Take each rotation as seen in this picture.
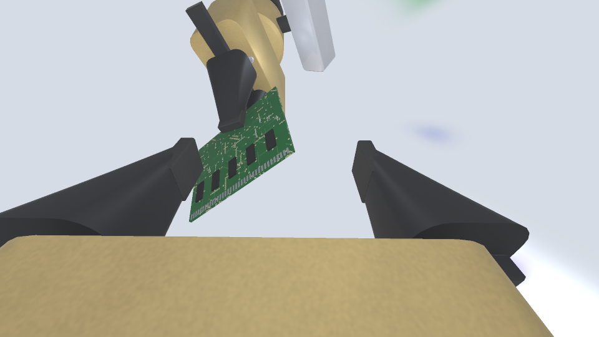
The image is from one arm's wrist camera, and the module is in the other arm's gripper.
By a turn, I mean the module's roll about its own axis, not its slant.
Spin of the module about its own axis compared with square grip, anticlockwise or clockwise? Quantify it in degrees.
anticlockwise, 16°
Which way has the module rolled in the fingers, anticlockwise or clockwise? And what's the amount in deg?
anticlockwise, 16°
